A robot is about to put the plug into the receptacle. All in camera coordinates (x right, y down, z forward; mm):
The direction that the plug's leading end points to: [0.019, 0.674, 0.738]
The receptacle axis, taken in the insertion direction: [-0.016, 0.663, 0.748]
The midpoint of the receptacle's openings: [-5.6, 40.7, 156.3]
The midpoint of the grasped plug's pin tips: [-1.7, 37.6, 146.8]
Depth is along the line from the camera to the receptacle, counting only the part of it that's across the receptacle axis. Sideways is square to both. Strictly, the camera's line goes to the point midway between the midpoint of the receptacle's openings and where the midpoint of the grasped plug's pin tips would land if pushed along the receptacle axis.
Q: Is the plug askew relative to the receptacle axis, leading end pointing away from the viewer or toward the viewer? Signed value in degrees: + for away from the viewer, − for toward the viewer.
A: -1
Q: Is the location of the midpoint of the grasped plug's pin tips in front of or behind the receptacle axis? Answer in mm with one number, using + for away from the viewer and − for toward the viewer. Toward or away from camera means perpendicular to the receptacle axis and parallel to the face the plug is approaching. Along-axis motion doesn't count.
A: -4
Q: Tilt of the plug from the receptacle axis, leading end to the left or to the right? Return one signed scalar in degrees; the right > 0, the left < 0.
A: 2
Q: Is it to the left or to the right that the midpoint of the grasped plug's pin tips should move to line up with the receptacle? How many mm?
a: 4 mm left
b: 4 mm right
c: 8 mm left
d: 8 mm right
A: a
